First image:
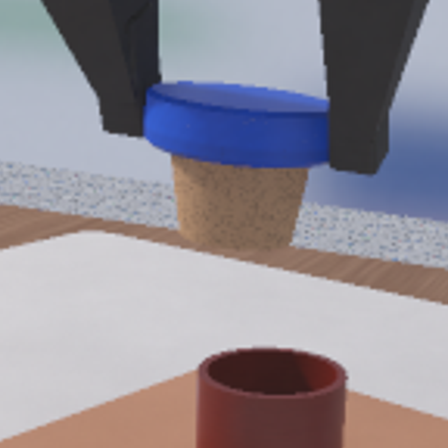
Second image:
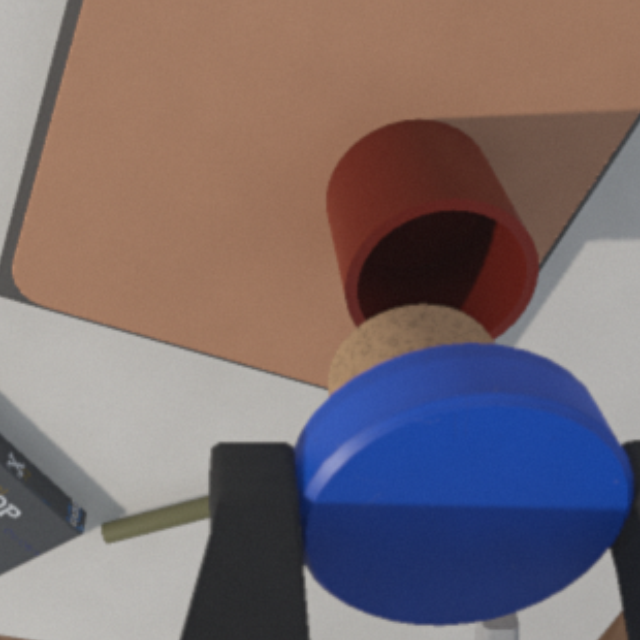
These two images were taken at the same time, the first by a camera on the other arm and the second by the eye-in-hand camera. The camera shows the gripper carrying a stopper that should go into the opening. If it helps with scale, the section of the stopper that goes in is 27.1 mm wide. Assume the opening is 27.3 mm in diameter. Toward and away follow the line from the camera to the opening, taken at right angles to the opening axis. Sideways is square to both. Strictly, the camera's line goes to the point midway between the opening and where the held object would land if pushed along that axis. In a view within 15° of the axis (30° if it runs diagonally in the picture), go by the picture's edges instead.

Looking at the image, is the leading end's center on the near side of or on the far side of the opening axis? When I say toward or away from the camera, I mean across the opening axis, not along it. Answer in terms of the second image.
Near side
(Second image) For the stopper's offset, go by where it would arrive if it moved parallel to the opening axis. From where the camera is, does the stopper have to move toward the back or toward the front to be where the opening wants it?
back
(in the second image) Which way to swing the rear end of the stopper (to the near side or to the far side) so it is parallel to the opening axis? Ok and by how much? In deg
0.8 degrees to the near side
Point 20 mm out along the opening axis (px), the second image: (468, 358)
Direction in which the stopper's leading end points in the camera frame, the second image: [-0.01, -0.58, 0.81]
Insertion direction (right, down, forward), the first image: [-0.09, 0.94, 0.33]
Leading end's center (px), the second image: (411, 373)
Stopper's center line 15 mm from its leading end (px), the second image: (436, 447)
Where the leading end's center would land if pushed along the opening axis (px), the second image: (381, 269)
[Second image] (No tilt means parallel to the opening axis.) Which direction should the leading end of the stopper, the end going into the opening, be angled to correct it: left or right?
right
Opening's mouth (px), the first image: (273, 371)
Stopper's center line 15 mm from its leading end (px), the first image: (241, 162)
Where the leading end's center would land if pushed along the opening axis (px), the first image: (232, 360)
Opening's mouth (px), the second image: (440, 284)
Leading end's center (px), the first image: (236, 235)
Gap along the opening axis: 27.2 mm
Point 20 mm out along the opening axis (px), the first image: (277, 279)
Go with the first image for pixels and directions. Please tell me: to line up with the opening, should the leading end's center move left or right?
Right
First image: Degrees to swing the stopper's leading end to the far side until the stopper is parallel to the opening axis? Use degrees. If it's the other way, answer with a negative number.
-0.7
